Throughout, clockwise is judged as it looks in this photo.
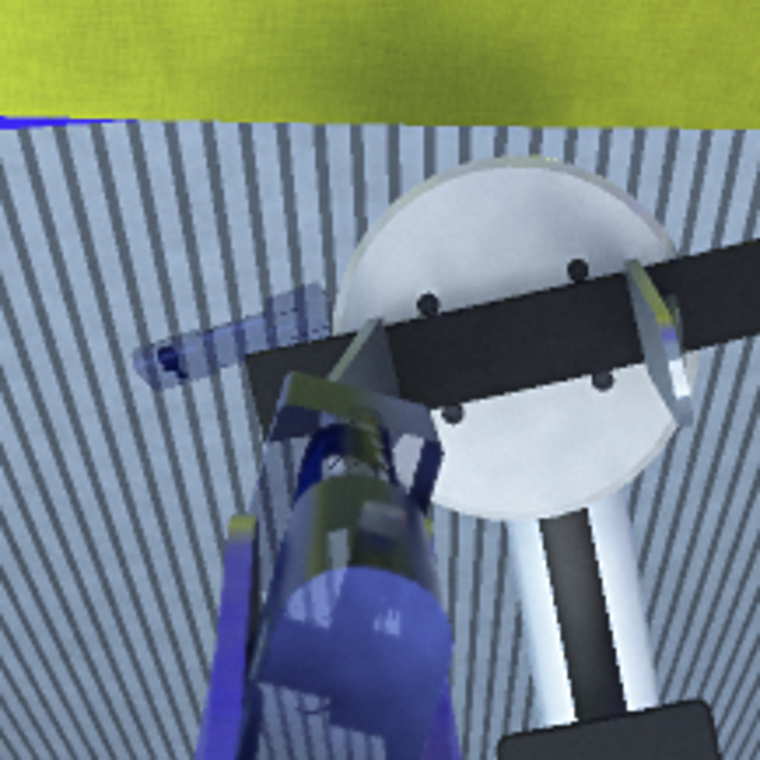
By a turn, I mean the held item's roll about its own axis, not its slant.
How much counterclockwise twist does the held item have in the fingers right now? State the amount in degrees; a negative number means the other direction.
-15
